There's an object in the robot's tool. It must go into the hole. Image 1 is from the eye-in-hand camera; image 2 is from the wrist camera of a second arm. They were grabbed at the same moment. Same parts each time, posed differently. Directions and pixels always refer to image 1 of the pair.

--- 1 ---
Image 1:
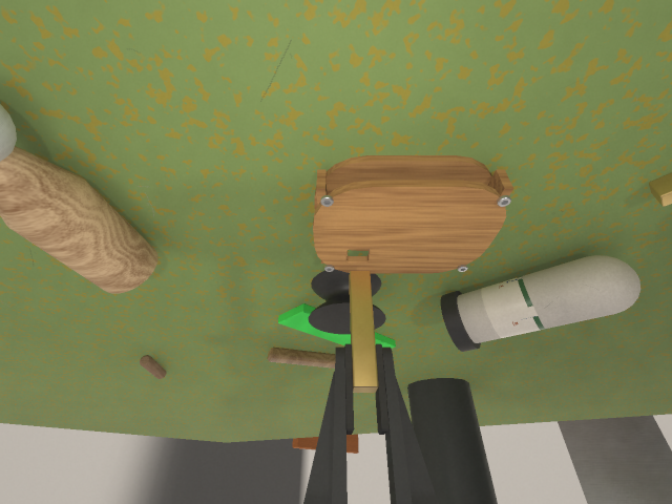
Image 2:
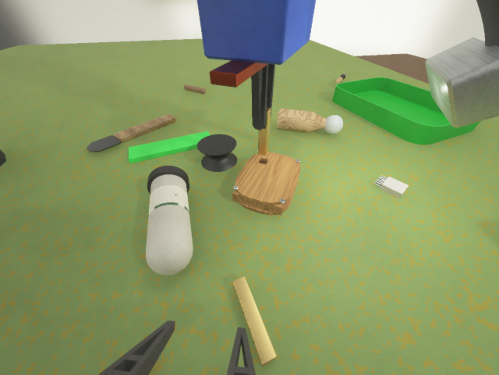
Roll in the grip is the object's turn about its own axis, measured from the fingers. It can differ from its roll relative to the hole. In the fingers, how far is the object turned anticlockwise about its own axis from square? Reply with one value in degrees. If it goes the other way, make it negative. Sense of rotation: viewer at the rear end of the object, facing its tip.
0.0
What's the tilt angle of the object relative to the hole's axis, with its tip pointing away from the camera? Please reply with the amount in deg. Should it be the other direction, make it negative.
0.0
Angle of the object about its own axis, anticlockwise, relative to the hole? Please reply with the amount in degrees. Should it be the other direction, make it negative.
0.0
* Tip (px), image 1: (359, 275)

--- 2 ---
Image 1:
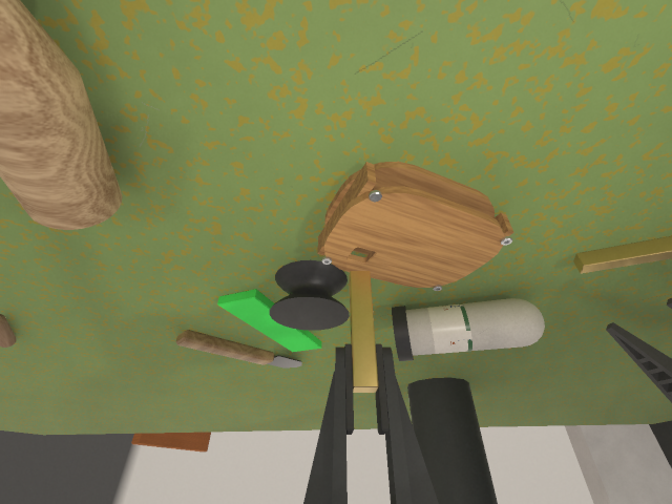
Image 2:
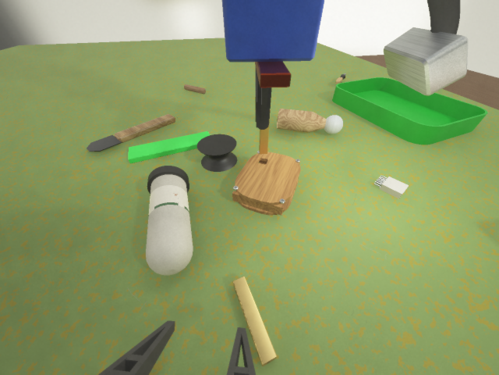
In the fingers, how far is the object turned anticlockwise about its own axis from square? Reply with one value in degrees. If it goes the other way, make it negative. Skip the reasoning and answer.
0.0
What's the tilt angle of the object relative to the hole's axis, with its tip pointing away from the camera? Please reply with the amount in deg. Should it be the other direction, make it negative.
0.0
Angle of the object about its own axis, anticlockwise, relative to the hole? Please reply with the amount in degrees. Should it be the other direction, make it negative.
24.0
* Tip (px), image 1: (359, 275)

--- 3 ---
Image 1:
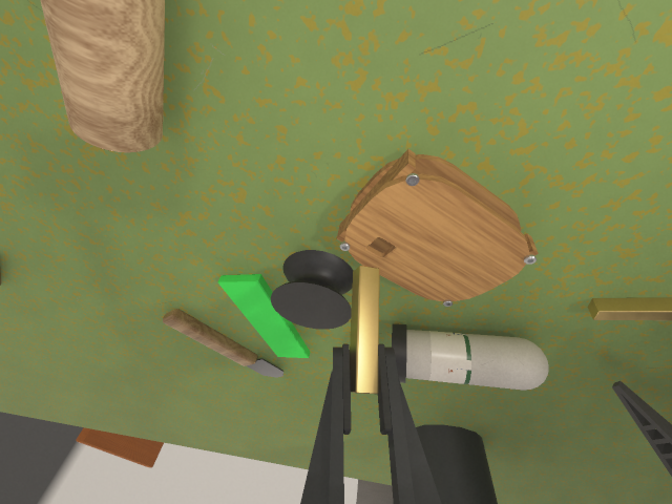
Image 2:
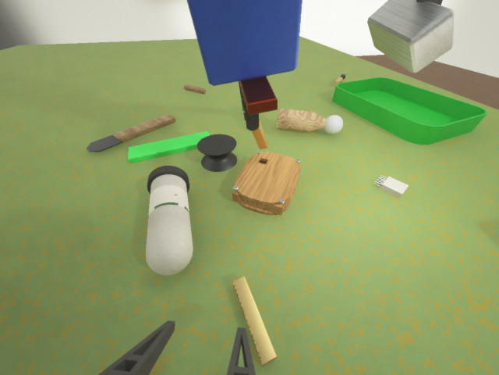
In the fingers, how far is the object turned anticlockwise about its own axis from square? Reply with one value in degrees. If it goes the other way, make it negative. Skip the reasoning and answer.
-16.9
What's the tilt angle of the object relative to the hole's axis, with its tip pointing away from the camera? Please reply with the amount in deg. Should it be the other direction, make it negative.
-21.6
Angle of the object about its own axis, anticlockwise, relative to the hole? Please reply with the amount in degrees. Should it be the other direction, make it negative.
12.3
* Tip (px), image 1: (366, 269)
